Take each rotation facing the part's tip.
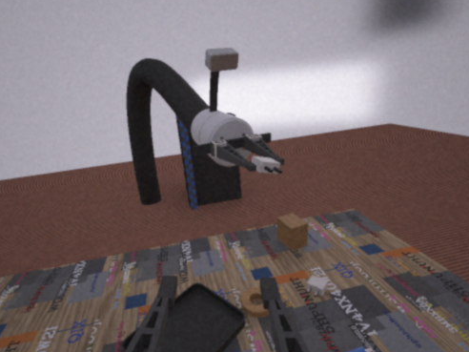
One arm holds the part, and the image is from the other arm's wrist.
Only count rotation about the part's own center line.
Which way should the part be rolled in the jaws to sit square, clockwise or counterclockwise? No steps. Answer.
Counterclockwise
